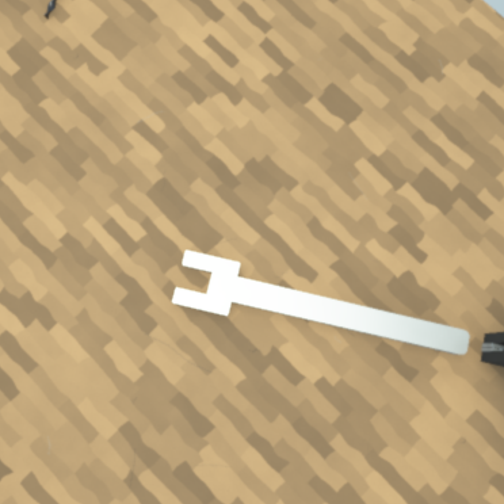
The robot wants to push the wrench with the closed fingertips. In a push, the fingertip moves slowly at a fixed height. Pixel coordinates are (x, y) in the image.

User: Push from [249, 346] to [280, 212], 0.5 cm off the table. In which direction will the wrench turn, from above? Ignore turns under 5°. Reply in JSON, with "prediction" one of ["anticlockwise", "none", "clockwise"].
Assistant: {"prediction": "clockwise"}
